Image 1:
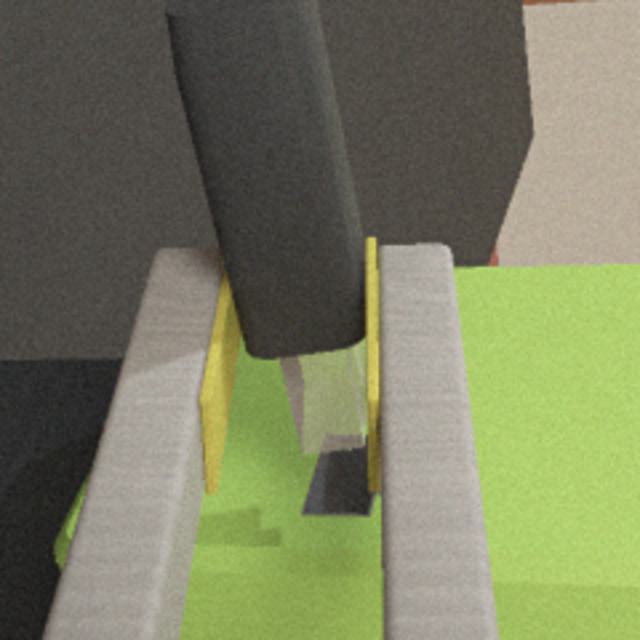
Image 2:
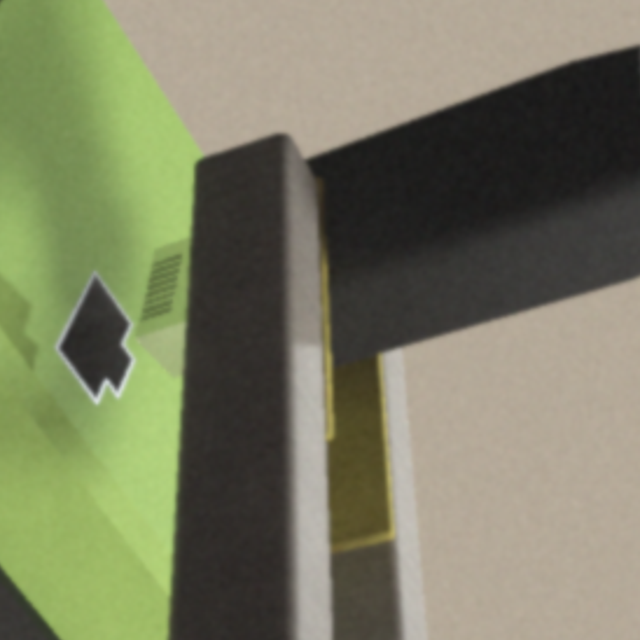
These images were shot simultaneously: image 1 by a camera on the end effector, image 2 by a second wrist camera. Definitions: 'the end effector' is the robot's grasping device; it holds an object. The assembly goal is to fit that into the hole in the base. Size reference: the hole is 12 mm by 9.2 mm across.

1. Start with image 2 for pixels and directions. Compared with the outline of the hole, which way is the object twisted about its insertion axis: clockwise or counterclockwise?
It's twisted counterclockwise.
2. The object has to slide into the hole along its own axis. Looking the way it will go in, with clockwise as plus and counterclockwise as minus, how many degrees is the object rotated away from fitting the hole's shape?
-12°
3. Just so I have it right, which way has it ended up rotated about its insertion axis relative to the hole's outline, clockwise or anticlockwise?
Anticlockwise
